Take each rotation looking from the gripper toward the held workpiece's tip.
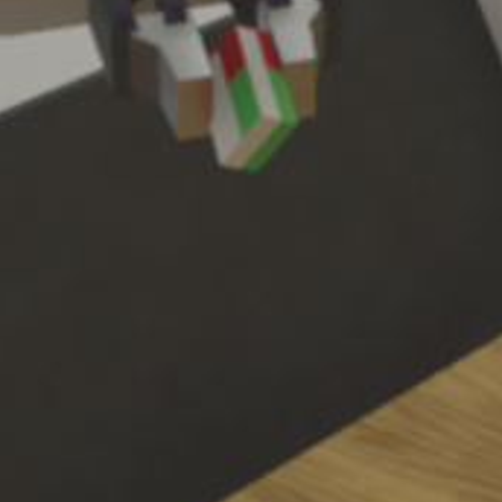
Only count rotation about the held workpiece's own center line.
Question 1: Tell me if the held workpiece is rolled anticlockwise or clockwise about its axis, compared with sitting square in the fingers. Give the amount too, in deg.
30.6° anticlockwise
